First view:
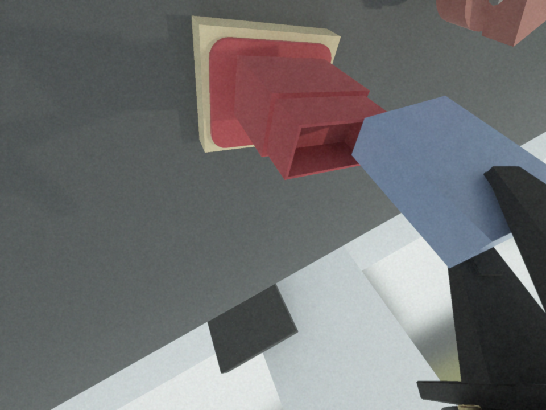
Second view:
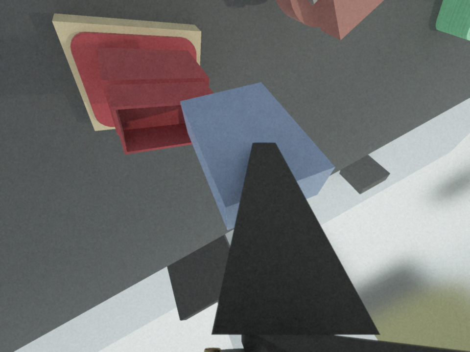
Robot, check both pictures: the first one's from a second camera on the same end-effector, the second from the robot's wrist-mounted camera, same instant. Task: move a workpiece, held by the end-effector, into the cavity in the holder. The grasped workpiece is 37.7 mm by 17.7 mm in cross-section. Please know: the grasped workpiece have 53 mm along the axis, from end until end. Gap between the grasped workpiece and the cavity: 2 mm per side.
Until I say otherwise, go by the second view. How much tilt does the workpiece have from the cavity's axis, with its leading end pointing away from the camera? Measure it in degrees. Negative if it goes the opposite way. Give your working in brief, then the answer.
Leading end at (223, 108)
20 mm back along its center line: (240, 135)
If it were straight, that would be at (241, 133)
The difference has a component of 1.3 px further from the camera
At about 1.68 px/mm, that's 1.3 / 1.68 = 0.8 mm
Its back end leans asin(0.8 / 20) = 2° that way, so its leading end points nearer to the camera
Answer: -2
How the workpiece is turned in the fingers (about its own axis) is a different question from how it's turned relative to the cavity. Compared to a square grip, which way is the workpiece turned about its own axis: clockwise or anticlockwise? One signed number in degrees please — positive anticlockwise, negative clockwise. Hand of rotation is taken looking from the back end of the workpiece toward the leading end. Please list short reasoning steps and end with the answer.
Across its leading end, its midline runs from (184, 118) to (259, 99)
Square in the fingers, that would run from (184, 118) to (259, 99)
So it's rolled about 0°
Answer: 0
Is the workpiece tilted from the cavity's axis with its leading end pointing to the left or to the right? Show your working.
Leading end at (223, 108)
20 mm back along its center line: (240, 135)
If it were straight, that would be at (241, 133)
The difference has a component of 2.3 px to the left
At about 2.38 px/mm, that's 2.3 / 2.38 = 1.0 mm
Its back end leans asin(1.0 / 20) = 3° that way, so its leading end points to the right
Answer: right
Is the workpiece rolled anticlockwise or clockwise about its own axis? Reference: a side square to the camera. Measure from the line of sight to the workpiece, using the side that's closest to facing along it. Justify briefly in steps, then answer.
Across its leading end, its midline runs from (184, 118) to (259, 99)
Square to the camera, that would run from (190, 129) to (257, 85)
So it's rolled about 23° clockwise
Answer: clockwise
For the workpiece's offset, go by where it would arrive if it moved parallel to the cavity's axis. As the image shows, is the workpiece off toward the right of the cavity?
Yes
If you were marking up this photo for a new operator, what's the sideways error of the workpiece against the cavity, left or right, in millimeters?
Right, 25.4 mm
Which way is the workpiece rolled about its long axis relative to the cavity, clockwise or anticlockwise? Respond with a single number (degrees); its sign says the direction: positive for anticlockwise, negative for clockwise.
12
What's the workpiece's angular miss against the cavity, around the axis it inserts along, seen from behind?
12 degrees counterclockwise
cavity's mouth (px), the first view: (338, 148)
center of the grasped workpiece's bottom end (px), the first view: (396, 126)
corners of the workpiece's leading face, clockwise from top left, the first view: (364, 117), (445, 95), (422, 132), (351, 154)
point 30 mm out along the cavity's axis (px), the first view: (390, 200)
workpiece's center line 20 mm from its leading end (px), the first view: (433, 158)
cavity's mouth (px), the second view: (171, 127)
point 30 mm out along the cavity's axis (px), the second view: (190, 172)
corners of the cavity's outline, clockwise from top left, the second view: (115, 109), (215, 102), (211, 139), (127, 152)
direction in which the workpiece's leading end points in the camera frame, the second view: [-0.38, -0.76, 0.53]
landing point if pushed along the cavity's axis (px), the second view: (221, 105)
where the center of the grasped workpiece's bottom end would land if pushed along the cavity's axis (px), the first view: (392, 122)
